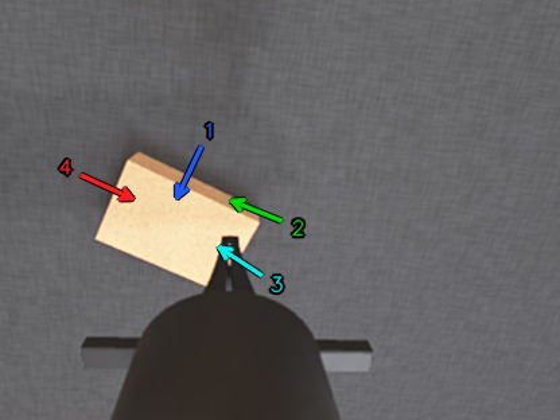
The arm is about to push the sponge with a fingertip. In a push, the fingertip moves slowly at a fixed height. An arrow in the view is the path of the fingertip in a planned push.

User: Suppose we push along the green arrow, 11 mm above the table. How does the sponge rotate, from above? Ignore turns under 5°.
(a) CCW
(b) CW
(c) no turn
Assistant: a
